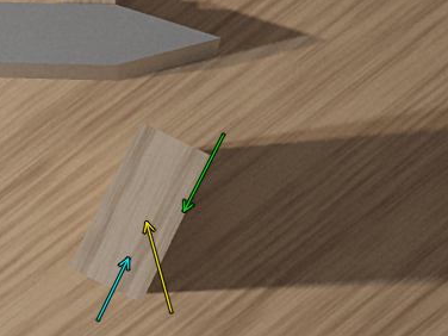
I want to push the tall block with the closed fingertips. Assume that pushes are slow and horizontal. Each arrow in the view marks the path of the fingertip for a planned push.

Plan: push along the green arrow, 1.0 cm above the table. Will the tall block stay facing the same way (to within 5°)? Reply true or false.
false
